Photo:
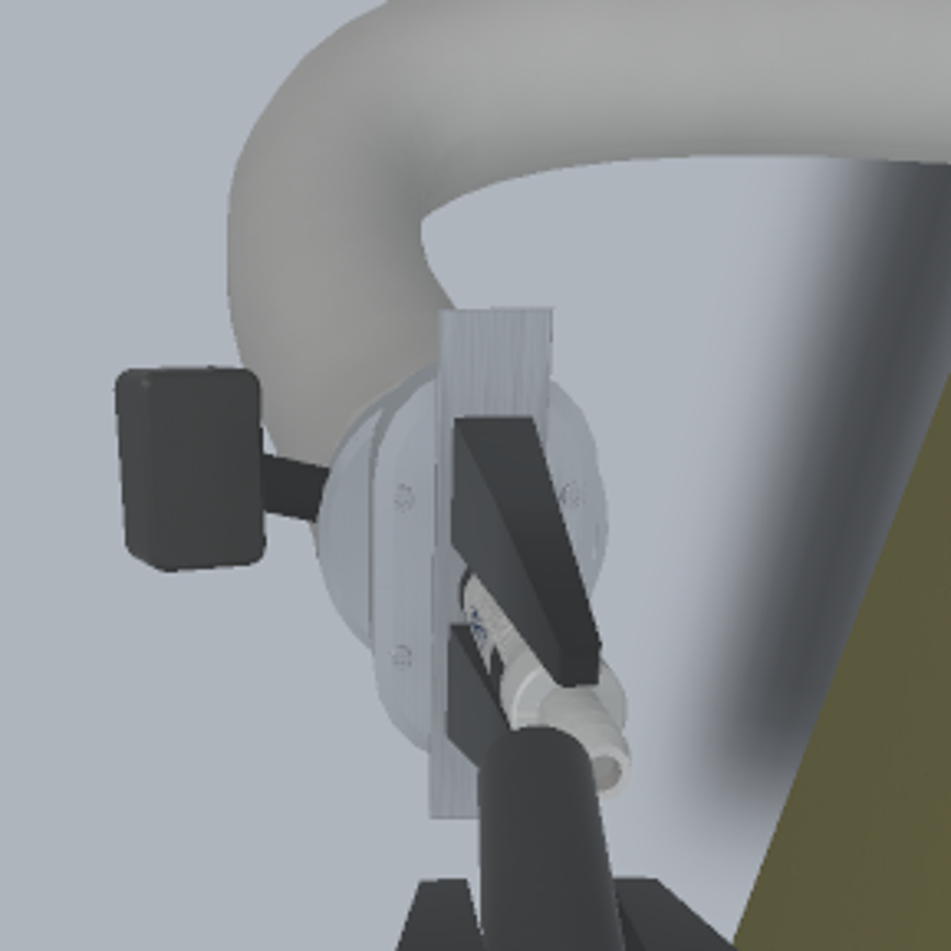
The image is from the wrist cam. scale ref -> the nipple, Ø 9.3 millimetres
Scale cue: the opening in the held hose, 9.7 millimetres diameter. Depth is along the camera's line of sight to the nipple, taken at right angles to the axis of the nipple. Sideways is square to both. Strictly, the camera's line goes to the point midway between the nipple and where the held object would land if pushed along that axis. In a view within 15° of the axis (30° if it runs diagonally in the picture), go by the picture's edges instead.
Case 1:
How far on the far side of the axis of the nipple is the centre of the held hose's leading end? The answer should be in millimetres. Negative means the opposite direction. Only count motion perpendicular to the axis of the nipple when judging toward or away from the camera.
-5.0
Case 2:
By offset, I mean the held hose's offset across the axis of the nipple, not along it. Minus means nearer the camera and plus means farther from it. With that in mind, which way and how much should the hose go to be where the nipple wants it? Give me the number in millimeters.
+5.0 mm
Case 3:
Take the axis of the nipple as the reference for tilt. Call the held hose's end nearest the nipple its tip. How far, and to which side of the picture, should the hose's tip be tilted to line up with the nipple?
8° to the left
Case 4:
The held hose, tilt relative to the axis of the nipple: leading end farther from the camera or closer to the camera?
Closer
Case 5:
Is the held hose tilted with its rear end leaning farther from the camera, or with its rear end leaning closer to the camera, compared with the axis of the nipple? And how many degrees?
Farther, 7 deg
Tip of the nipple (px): [602, 773]
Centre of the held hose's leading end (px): [534, 777]
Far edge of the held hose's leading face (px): [558, 822]
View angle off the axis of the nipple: 20 deg
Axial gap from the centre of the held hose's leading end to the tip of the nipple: 3.9 mm
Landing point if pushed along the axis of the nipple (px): [531, 767]
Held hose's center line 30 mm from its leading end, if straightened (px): [571, 864]
